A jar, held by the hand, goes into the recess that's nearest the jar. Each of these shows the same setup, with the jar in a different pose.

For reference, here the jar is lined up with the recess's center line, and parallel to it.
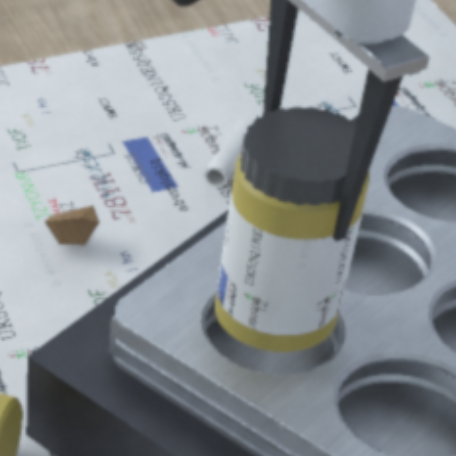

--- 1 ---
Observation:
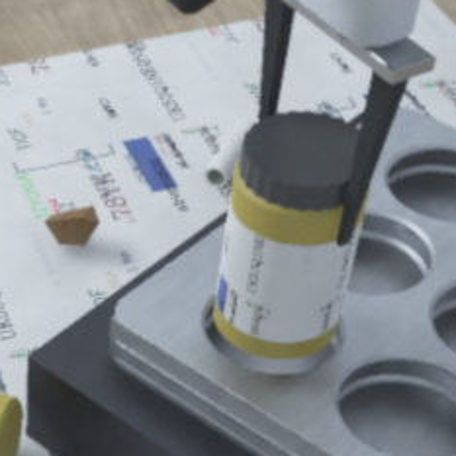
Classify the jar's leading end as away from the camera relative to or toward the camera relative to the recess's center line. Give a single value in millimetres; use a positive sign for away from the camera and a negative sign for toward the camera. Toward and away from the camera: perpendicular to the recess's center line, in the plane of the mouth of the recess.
-9.0
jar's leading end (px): (274, 320)
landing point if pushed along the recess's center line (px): (270, 338)

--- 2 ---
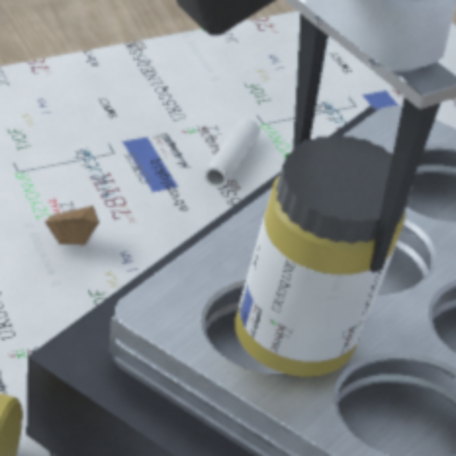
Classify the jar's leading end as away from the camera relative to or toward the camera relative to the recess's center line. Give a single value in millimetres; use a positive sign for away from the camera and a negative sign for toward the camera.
-6.1
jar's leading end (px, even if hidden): (294, 333)
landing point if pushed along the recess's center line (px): (293, 337)

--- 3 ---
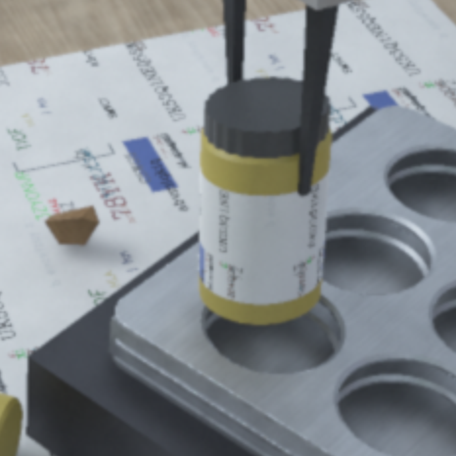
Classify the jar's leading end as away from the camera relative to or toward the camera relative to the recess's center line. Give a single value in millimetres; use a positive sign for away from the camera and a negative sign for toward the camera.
6.1
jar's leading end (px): (259, 293)
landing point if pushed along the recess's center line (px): (255, 312)

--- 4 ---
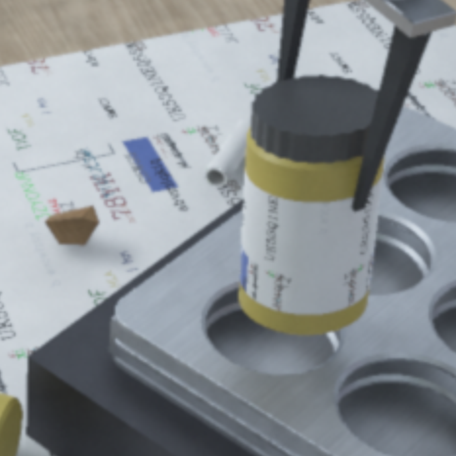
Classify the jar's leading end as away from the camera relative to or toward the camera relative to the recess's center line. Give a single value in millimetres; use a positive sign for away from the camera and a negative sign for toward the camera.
-13.1
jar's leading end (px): (302, 301)
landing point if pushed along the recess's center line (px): (292, 348)

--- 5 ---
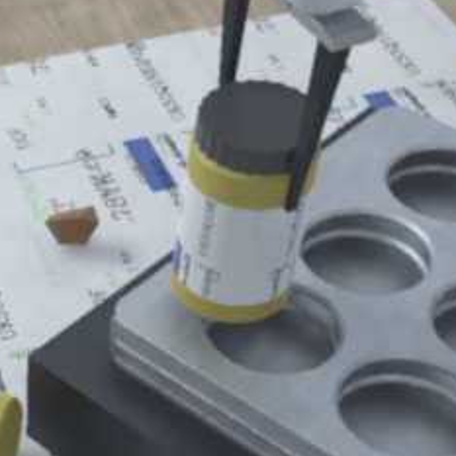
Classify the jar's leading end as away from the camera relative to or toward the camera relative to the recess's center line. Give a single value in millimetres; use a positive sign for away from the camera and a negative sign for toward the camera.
9.7
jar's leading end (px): (228, 285)
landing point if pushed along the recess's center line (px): (226, 303)

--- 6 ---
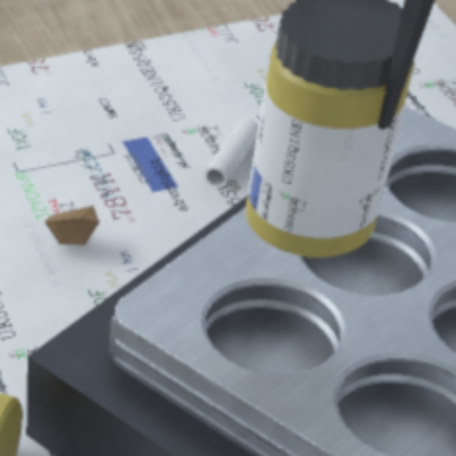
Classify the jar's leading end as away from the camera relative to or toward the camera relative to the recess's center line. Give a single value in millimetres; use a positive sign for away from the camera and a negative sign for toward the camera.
5.7
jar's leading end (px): (309, 219)
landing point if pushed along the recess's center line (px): (288, 318)

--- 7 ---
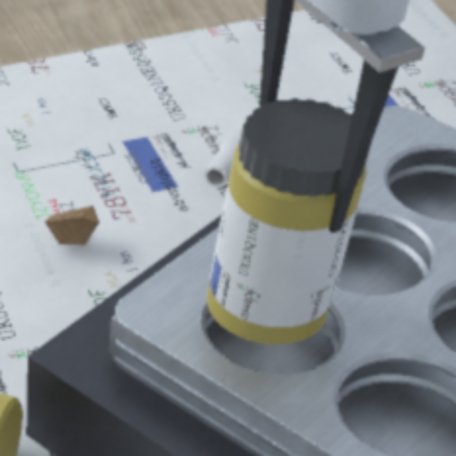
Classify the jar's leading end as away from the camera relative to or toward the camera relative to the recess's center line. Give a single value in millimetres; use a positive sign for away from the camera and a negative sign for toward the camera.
1.4
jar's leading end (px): (265, 306)
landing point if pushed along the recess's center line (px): (263, 321)
